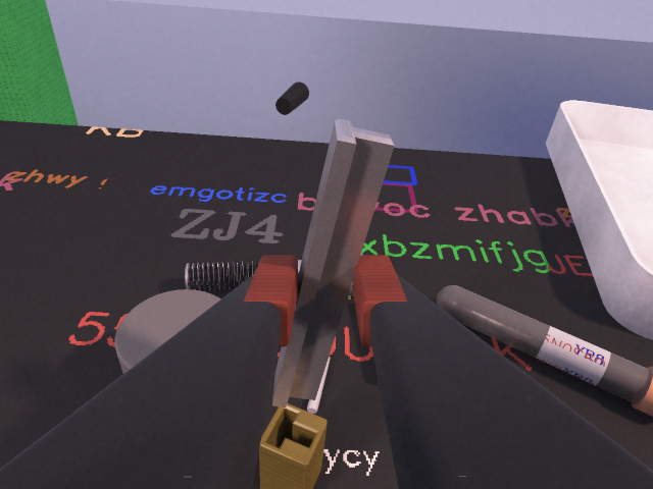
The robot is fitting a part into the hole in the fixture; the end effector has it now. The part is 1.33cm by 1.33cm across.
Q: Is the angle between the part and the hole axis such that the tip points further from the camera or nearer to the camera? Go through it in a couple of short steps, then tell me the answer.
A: If it were straight, the part would be seen about 35° from end-on
It's seen about 42° from end-on
Its tail end leans 42 - 35 = 7° further from the camera, so its tip points nearer to the camera
Answer: nearer

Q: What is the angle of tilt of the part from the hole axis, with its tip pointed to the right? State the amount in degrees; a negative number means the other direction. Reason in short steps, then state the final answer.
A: Tip at (294, 393)
50 mm back along its center line: (329, 265)
If it were straight, that would be at (299, 275)
The difference has a component of 29.7 px to the right
At about 3.89 px/mm, that's 29.7 / 3.89 = 7.6 mm
Its tail end leans asin(7.6 / 50) = 9° that way, so its tip points to the left
Answer: -9

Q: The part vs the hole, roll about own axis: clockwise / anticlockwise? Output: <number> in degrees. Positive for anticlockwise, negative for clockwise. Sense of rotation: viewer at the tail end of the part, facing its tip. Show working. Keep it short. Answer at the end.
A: Across its tip, its midline runs from (276, 391) to (311, 395)
Matched to the hole, that would run from (277, 385) to (310, 401)
So it's rolled about 23° anticlockwise
Answer: 23

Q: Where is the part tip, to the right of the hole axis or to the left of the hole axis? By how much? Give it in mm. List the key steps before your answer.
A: Tip at (294, 393), hole at (293, 431)
Gap along the axis ≈ 21.9 mm
Pushed straight in, it lands at (292, 431)
Its miss has a component of 1.6 px to the left
Scale that way ≈ 2.91 px/mm
Offset = 1.6 / 2.91 = 0.5 mm
Answer: left, 0.5 mm

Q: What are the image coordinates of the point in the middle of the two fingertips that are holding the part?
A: (325, 273)

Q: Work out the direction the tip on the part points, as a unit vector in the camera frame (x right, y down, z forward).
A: [-0.22, 0.83, 0.51]
